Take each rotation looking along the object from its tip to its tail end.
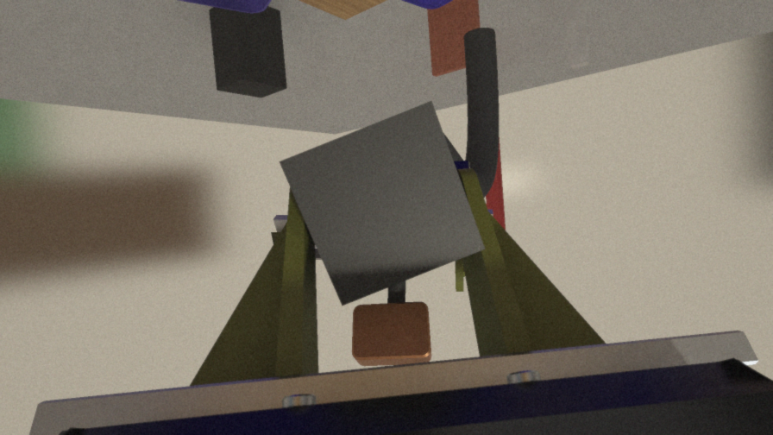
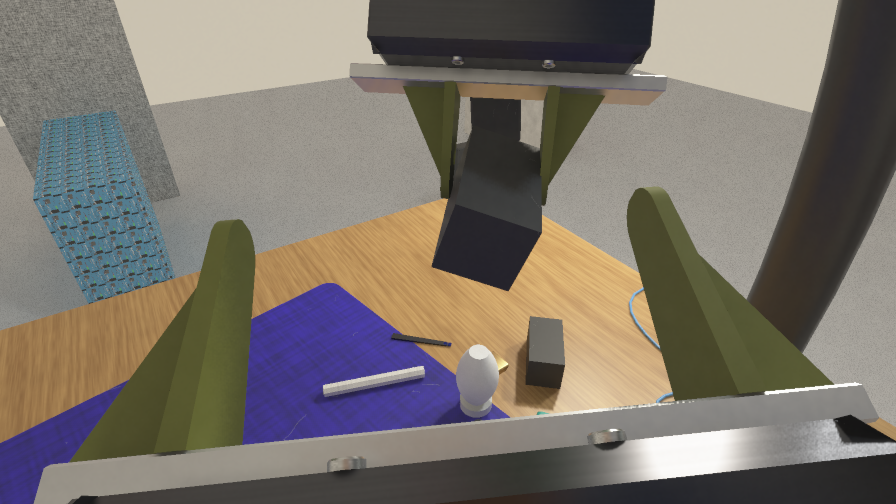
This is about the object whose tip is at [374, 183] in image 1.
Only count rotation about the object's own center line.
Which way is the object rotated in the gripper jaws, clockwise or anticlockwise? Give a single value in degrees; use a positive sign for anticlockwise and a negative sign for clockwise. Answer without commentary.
-17

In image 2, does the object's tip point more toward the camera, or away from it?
Toward

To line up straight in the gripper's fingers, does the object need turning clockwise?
No

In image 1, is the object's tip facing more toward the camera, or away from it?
Away
